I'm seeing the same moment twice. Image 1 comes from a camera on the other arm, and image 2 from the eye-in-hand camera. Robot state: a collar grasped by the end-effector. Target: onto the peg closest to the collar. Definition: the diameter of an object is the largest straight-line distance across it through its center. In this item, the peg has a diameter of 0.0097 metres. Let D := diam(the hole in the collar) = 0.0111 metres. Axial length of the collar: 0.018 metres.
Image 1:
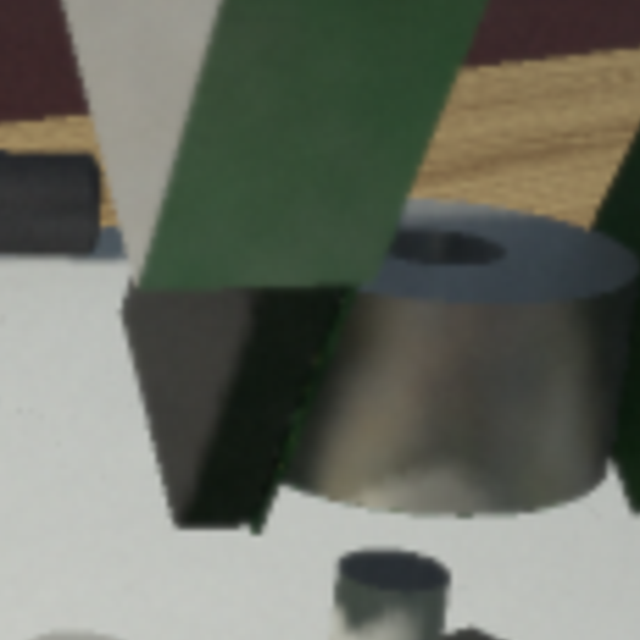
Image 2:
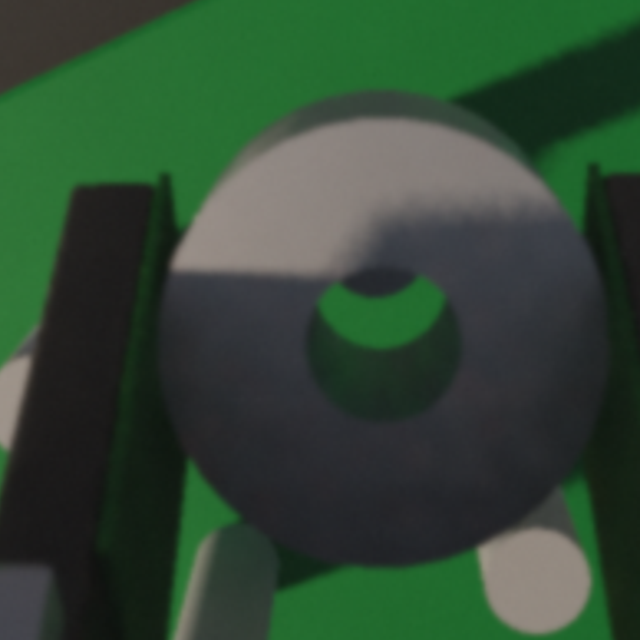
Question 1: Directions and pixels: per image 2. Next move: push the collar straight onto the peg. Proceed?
Yes. It's lined up and straight, so slide it straight on.
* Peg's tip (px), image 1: (393,569)
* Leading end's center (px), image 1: (413,449)
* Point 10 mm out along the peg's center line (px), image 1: (406,461)
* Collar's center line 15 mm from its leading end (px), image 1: (434,277)
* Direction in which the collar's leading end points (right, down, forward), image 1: [-0.03, 0.91, 0.41]
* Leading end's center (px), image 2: (380,281)
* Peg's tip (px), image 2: (375,245)
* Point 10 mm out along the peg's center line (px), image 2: (376,273)
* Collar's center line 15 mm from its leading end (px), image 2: (383,334)
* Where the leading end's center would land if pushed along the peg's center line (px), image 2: (379,249)
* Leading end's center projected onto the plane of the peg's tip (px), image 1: (399,571)
